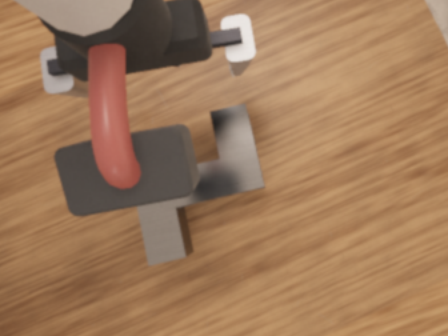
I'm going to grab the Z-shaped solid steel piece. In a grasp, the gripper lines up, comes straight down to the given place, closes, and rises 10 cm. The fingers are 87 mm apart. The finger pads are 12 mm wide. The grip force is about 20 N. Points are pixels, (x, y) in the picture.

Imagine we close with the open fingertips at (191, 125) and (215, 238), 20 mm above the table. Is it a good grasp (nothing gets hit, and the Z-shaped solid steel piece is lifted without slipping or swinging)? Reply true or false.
true
